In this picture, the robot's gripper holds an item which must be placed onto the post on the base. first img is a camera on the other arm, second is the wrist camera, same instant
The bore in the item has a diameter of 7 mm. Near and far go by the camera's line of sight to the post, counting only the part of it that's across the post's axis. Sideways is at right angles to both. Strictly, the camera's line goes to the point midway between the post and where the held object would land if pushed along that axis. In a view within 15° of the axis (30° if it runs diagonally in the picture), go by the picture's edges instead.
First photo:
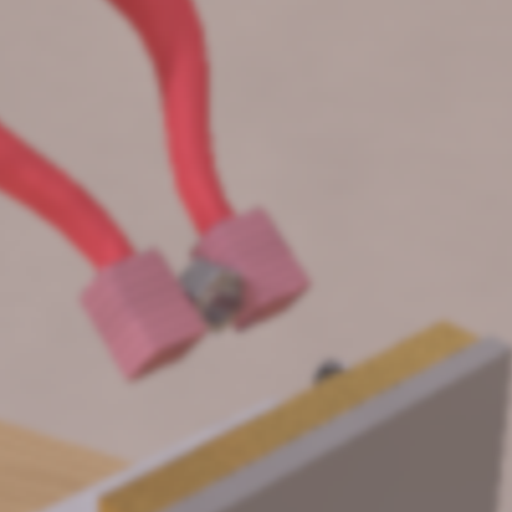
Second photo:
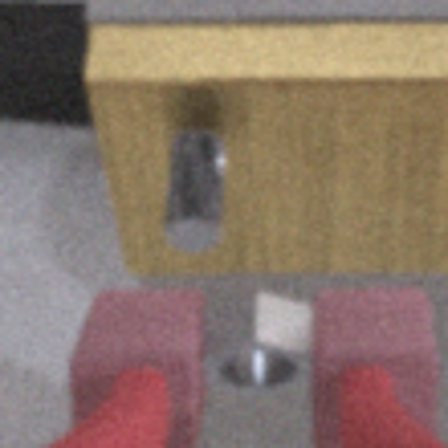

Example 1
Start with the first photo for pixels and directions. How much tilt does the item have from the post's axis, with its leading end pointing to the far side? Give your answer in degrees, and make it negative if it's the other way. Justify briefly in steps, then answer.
Leading end at (221, 302)
10 mm back along its center line: (174, 278)
If it were straight, that would be at (175, 277)
The difference has a component of 0.9 px to the near side
At about 4.57 px/mm, that's 0.9 / 4.57 = 0.2 mm
Its tail end leans asin(0.2 / 10) = 1° that way, so its leading end points to the far side
Final answer: 1
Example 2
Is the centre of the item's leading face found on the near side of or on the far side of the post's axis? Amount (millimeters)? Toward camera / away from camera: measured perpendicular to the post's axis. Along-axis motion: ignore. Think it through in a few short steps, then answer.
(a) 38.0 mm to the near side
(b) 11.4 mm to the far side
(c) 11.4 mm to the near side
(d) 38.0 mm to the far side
The first photo: leading end at (221, 302), post at (324, 376)
The second photo: leading end at (258, 319), post at (192, 238)
Let g be the gap along the axis, d the offset away from the first photo's camera, and s the offset downward in the first photo
s ≈ -2.0 mm
In the first photo it looks 18.1 mm out along the axis: 0.81 g - 0.58 d = 18.1
In the second photo it looks 7.0 mm out along the axis: 0.85 g + 0.38 d + 0.36 s = 7.0
Solving: g = 14.2 mm, d = -11.4 mm
Final answer: c
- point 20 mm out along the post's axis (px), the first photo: (231, 324)
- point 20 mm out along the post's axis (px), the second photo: (182, 421)
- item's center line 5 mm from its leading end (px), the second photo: (258, 369)
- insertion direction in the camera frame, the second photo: [0.00, -0.78, 0.63]
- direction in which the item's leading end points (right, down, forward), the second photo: [-0.03, -0.78, 0.63]
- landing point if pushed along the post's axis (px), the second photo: (261, 189)
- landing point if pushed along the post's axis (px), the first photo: (289, 340)
